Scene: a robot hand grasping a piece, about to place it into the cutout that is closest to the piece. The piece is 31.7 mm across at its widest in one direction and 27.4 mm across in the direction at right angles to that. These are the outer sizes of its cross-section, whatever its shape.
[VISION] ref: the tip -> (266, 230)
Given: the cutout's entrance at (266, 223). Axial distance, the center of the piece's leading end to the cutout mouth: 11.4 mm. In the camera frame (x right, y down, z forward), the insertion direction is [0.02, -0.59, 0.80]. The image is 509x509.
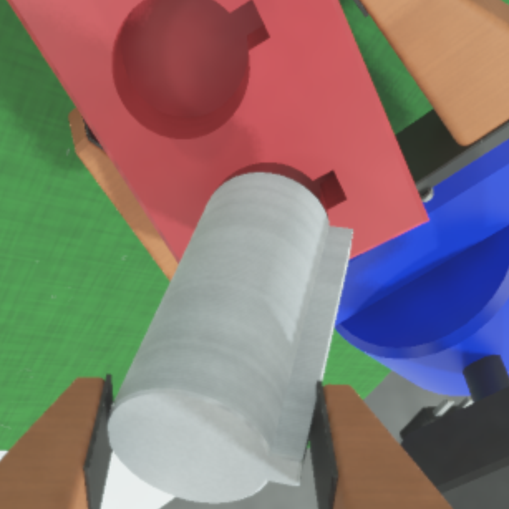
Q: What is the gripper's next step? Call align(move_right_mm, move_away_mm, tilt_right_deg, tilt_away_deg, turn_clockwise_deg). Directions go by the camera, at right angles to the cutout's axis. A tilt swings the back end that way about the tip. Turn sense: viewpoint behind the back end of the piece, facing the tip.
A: align(0.1, 3.3, 15, -10, -31)
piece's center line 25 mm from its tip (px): (239, 304)
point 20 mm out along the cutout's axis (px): (270, 261)
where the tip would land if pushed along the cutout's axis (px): (264, 210)
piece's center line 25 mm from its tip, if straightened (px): (271, 284)
